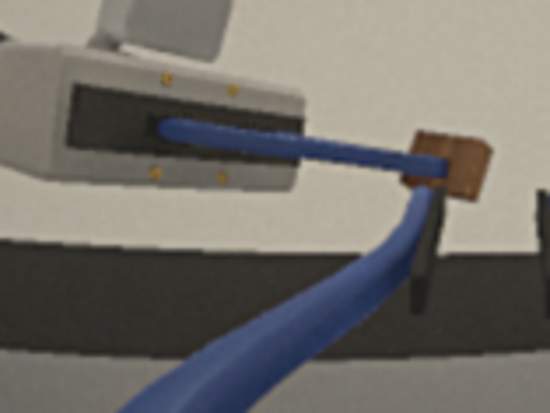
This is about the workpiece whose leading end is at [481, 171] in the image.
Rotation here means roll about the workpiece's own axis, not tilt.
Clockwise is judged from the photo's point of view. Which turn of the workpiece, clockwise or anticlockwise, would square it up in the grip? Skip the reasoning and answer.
Anticlockwise
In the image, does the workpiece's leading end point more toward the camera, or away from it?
Toward
